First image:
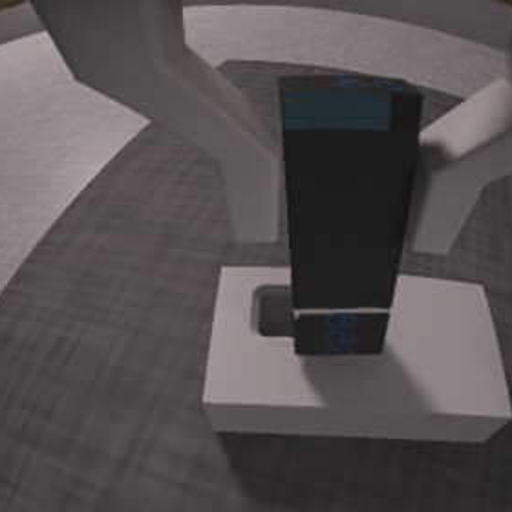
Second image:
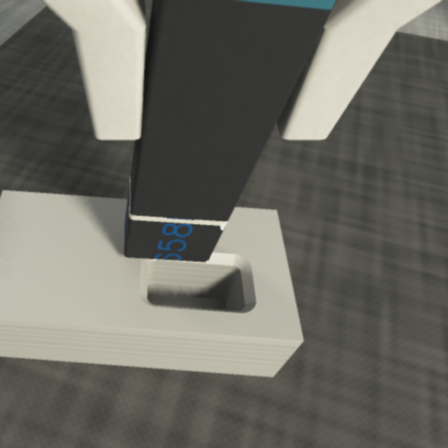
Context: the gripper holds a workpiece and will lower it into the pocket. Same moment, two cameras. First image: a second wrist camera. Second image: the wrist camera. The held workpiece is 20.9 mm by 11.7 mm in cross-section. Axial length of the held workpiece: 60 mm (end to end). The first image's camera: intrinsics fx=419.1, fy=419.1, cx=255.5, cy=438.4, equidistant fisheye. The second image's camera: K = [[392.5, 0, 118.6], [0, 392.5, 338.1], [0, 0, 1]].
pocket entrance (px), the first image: [304, 311]
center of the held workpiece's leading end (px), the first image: [336, 337]
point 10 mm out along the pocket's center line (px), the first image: [305, 286]
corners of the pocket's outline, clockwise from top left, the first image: [260, 289], [347, 292], [350, 336], [256, 332]
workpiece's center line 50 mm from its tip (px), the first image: [347, 136]
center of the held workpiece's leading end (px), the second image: [166, 240]
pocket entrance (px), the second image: [196, 279]
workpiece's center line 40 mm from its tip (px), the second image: [212, 81]
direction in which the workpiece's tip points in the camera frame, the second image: [-0.07, 0.39, 0.92]
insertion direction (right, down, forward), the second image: [-0.03, 0.52, 0.85]
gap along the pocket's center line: 2.6 mm
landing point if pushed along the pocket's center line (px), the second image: [164, 248]
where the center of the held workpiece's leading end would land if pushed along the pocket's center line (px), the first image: [335, 342]
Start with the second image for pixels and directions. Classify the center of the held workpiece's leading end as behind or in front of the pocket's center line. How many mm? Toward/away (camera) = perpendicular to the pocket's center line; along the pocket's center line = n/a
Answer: behind, 7.8 mm
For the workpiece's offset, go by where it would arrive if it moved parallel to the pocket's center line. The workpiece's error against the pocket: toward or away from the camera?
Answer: Away
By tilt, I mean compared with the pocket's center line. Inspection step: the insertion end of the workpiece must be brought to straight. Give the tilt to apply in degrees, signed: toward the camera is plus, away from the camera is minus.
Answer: 8°
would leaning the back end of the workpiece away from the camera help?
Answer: yes
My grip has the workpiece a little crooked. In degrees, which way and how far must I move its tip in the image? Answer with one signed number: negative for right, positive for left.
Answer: -4°
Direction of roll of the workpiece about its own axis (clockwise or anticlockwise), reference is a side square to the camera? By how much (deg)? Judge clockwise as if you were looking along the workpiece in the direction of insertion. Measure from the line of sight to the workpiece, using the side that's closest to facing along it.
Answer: anticlockwise, 15°
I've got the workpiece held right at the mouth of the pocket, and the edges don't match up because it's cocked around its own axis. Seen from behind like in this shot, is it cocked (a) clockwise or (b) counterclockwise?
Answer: b
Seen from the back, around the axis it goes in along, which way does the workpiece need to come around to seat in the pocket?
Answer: Clockwise
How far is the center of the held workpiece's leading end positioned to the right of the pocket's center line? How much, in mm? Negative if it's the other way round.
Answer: -9.5
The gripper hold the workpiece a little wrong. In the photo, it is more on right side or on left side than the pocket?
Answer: Left side
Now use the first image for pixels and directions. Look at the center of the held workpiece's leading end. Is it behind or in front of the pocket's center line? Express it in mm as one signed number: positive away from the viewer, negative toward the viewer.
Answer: -8.5
